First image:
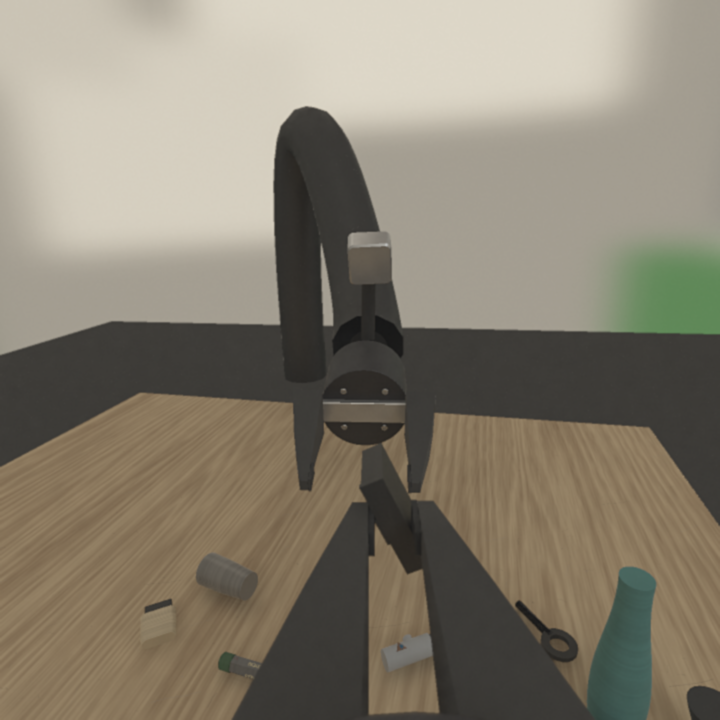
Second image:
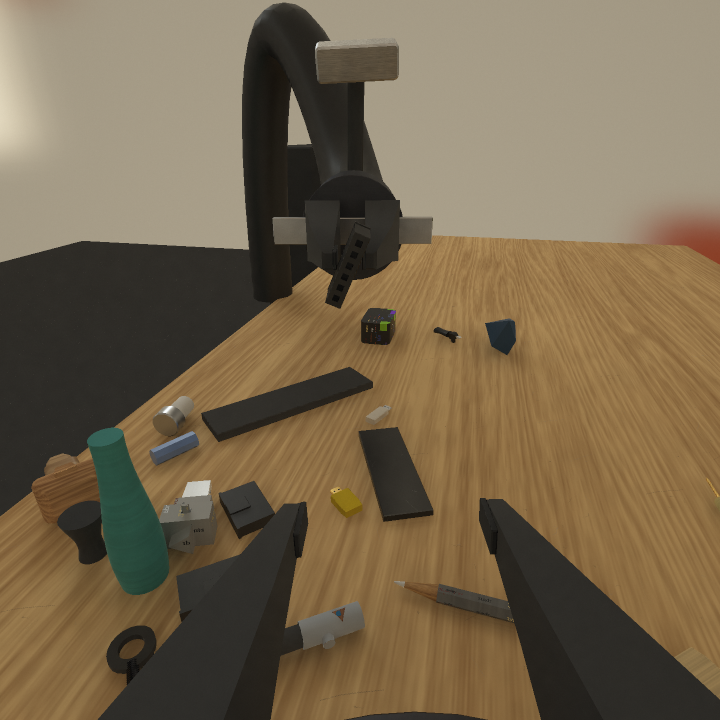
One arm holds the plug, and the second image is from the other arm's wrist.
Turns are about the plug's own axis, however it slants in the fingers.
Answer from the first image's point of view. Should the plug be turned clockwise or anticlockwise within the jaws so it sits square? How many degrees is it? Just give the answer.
Clockwise, 23°
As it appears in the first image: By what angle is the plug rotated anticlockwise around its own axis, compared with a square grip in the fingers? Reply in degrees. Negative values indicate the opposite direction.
23
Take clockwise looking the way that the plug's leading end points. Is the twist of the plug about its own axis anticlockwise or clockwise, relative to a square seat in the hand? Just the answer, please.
Anticlockwise
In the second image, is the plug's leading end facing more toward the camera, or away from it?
Toward
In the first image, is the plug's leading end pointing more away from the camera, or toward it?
Away
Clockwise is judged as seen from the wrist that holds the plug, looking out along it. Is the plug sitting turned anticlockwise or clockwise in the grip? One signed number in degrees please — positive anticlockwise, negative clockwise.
23
